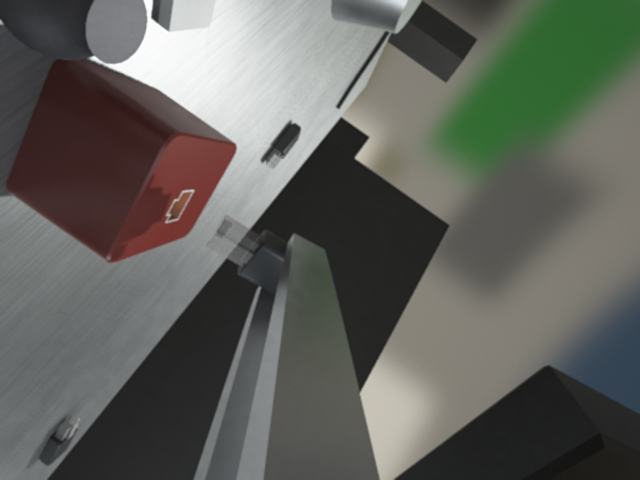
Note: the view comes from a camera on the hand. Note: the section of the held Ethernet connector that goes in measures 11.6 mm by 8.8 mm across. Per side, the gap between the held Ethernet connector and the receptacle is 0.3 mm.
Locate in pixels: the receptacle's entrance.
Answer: [180, 206]

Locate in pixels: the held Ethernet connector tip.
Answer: [215, 229]

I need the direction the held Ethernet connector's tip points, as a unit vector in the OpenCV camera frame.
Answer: [-0.78, -0.51, -0.36]

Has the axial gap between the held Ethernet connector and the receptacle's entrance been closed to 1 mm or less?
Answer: no

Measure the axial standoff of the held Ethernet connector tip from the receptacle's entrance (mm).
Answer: 14.8

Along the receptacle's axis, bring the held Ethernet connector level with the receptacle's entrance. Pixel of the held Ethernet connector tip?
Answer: [181, 205]

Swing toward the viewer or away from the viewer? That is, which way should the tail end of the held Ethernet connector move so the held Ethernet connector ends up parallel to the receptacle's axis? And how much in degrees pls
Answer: 20.8° toward

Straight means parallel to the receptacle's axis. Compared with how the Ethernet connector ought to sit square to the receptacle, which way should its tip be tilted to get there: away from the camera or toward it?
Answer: Away from the camera

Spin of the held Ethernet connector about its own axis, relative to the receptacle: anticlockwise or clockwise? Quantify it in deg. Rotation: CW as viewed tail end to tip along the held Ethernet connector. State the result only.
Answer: 9.2° anticlockwise

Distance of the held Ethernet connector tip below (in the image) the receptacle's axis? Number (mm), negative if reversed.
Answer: -0.4
